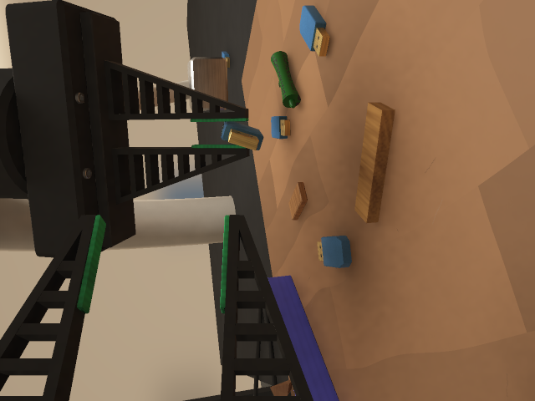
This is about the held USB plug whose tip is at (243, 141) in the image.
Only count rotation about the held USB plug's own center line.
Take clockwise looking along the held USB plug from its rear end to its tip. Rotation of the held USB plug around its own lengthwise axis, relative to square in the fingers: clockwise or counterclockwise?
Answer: Counterclockwise
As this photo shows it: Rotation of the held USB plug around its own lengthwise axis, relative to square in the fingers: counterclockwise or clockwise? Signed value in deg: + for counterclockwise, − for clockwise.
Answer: -19
